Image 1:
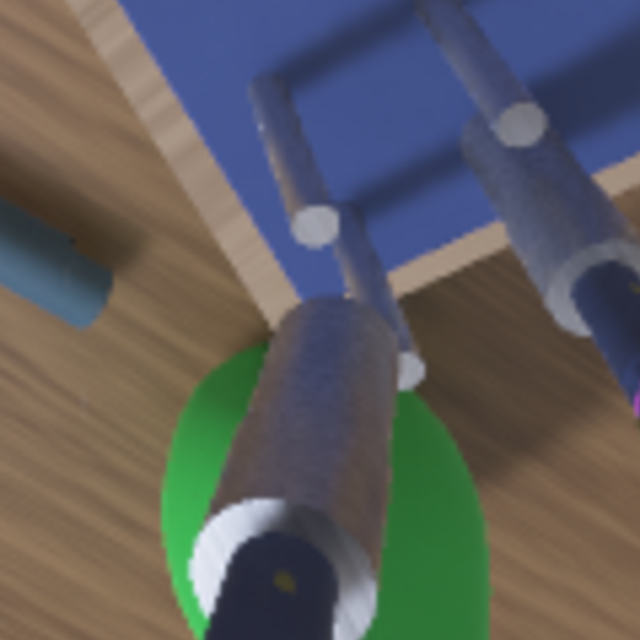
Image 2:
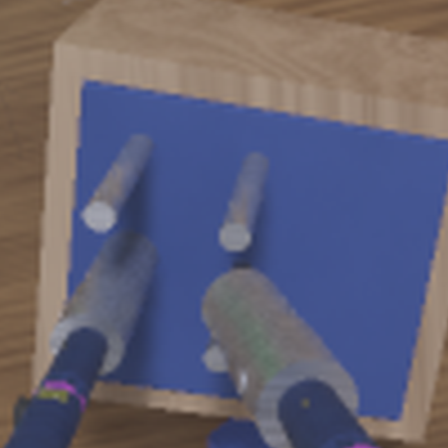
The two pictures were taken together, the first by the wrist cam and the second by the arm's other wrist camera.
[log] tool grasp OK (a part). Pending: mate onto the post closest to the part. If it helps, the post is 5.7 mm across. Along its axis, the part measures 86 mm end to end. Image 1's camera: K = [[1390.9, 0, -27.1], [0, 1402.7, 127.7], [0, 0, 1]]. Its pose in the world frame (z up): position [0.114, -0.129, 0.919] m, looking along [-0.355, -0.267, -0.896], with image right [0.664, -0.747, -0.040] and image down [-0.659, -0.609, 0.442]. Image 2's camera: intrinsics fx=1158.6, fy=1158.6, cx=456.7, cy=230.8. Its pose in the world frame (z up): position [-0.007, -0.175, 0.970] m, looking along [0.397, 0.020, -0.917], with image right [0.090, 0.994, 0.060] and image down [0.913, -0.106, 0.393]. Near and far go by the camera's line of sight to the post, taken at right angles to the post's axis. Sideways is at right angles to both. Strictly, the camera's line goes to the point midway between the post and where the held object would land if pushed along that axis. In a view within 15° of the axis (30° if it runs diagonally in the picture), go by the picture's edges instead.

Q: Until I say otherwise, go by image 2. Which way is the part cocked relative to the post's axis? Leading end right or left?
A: left
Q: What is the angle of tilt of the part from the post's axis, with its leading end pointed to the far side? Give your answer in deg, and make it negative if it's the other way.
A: 12
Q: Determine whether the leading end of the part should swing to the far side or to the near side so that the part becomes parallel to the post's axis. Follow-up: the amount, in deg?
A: near side, 12 degrees
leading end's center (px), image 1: [335, 353]
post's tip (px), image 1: [316, 226]
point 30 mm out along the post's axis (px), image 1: [369, 377]
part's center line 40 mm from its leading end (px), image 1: [283, 575]
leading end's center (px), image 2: [241, 305]
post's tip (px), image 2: [234, 237]
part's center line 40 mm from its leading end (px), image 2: [306, 405]
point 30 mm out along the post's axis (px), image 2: [213, 311]
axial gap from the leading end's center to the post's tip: 29.7 mm
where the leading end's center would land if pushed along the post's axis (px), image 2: [259, 232]
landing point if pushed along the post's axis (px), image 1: [287, 206]
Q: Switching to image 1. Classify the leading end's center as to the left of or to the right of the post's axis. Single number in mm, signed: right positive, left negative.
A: -2.4
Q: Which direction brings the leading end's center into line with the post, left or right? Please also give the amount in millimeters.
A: right, 2.4 mm
